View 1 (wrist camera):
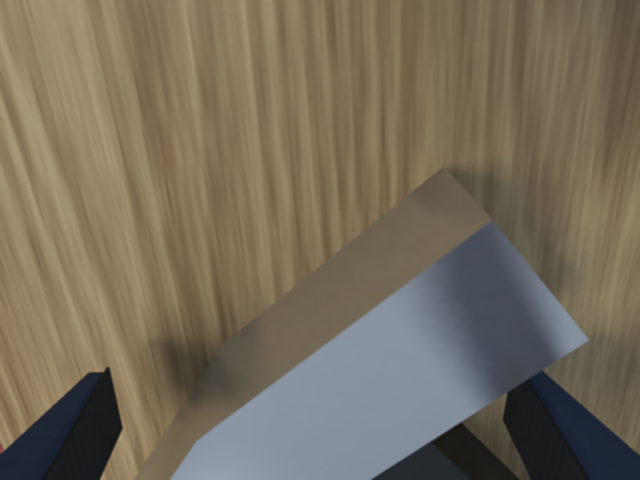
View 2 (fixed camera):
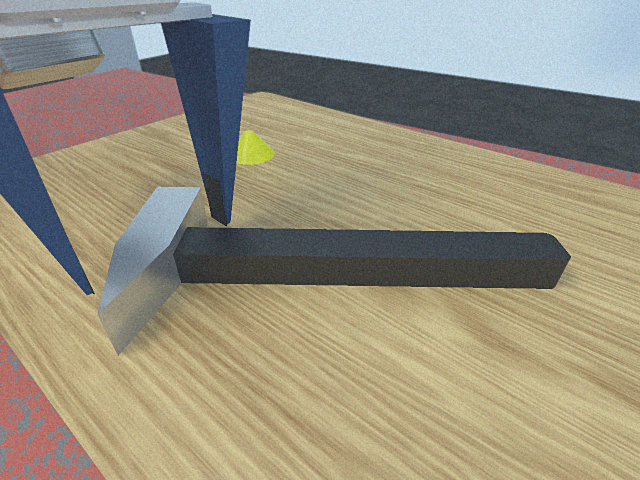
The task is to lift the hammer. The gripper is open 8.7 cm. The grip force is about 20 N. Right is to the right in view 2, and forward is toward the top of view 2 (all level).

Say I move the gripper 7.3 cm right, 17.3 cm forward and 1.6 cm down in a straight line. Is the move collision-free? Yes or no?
No
